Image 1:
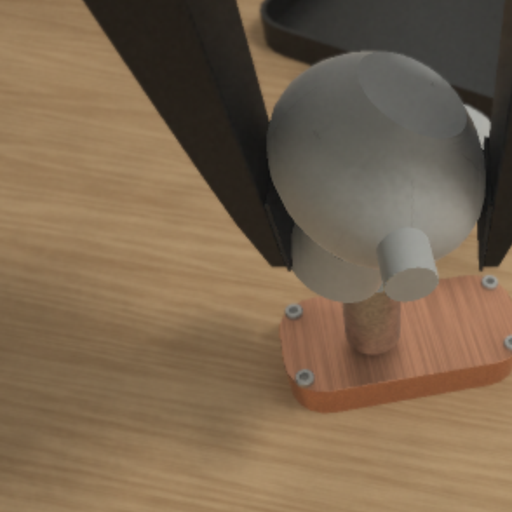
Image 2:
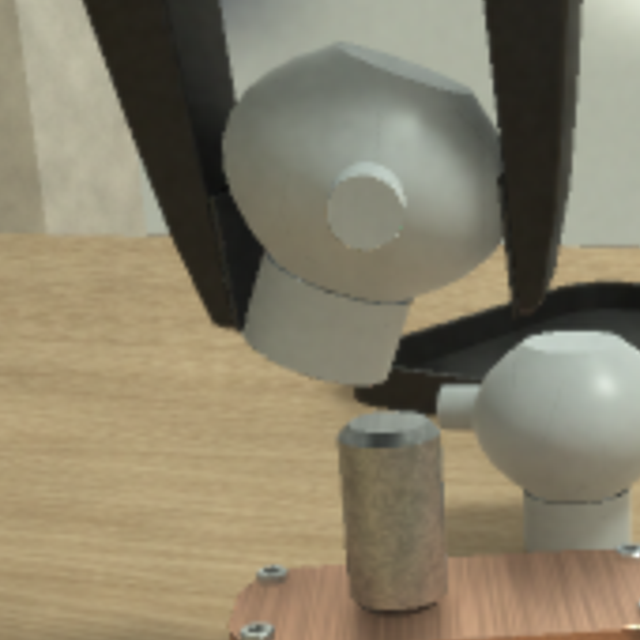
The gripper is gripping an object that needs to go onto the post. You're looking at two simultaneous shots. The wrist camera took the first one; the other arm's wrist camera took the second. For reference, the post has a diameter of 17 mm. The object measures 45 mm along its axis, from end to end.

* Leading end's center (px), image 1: (335, 262)
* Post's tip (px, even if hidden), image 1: (370, 263)
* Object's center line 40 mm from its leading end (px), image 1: (403, 117)
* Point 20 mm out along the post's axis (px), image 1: (367, 203)
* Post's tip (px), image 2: (388, 421)
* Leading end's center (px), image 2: (315, 353)
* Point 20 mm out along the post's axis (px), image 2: (380, 301)
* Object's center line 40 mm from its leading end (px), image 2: (395, 99)
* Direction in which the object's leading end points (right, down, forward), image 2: [-0.34, 0.88, 0.32]
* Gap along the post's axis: 15 mm
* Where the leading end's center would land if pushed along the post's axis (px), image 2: (322, 446)
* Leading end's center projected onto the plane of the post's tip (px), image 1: (340, 304)

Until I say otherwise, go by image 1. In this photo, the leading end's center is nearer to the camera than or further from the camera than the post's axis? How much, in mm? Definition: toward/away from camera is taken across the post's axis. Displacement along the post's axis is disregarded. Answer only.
Nearer, 13 mm

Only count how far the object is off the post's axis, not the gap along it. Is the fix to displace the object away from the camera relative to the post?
Yes

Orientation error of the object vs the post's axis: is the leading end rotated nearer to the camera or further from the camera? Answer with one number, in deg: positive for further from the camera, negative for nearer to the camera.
3

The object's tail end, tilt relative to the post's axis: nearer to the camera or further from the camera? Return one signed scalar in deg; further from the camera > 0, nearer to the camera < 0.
-3

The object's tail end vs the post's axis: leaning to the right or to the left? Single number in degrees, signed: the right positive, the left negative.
21

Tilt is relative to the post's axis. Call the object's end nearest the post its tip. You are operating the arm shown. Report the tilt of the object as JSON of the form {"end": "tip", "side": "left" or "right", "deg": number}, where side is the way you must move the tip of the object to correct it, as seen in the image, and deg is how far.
{"end": "tip", "side": "right", "deg": 21}

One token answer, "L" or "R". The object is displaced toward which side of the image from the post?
L

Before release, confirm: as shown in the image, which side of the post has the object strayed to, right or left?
Left

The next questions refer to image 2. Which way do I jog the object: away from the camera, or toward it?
away
